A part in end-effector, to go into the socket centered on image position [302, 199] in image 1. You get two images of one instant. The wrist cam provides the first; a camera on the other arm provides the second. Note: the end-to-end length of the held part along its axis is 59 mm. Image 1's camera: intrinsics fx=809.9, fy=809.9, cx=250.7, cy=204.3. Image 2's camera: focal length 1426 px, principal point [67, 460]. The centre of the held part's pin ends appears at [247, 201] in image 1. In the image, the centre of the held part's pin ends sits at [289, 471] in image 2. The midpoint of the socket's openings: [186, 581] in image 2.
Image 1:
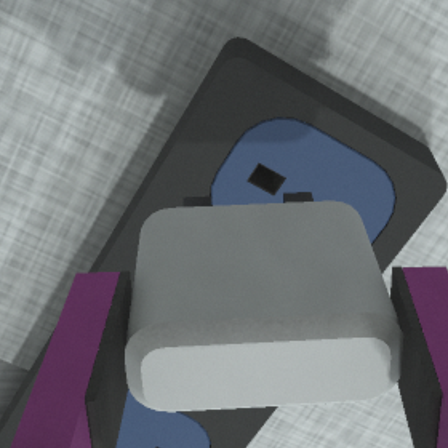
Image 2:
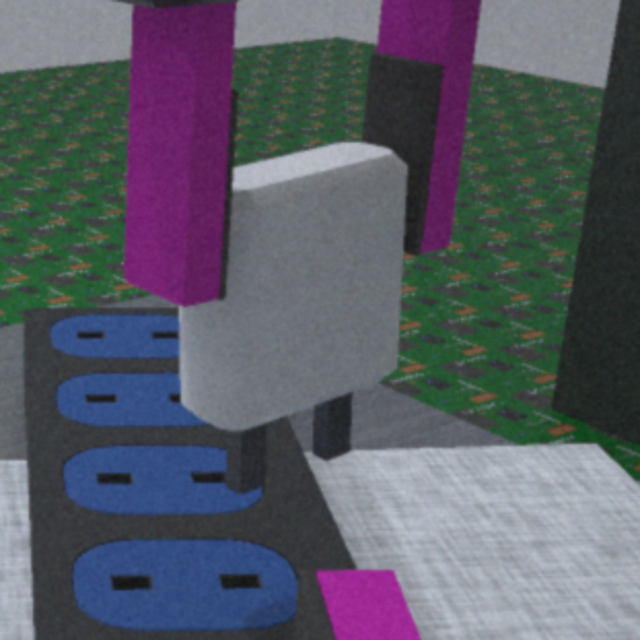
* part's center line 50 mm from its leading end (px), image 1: [262, 339]
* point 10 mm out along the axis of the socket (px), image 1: [305, 217]
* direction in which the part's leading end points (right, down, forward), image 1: [-0.06, -0.47, 0.88]
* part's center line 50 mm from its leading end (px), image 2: [294, 216]
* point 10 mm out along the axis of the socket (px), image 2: [189, 537]
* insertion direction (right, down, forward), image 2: [-0.01, 0.91, 0.42]
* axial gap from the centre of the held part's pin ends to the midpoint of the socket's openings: 25.8 mm
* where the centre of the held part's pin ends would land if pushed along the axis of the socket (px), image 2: [279, 588]
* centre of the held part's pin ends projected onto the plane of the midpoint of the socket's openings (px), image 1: [248, 156]
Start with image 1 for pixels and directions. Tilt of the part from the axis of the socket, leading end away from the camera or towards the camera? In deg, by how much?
towards, 1.9 degrees
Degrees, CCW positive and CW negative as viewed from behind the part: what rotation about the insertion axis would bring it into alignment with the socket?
-32.3°
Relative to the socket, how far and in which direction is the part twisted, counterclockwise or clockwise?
It's twisted 32.3° counterclockwise.
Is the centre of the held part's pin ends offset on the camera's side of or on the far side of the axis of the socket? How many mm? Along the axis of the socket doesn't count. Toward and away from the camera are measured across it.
camera's side, 13.0 mm
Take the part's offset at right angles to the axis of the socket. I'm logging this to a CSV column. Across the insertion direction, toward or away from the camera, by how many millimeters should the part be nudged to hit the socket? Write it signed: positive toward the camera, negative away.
-13.0
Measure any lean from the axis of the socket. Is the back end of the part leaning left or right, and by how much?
Right, 3.1°
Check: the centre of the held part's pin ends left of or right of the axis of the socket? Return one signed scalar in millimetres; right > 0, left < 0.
-13.2
